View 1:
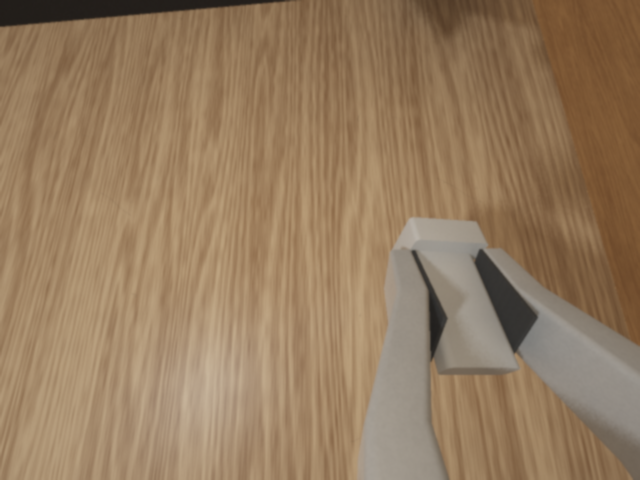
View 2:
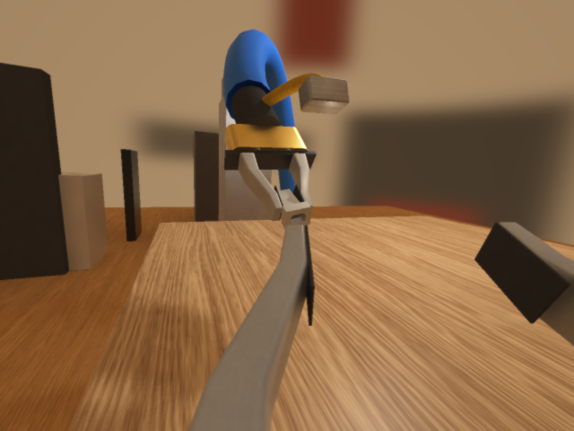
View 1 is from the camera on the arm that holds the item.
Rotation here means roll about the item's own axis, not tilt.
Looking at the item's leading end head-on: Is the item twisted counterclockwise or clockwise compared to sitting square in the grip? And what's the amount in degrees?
8° counterclockwise
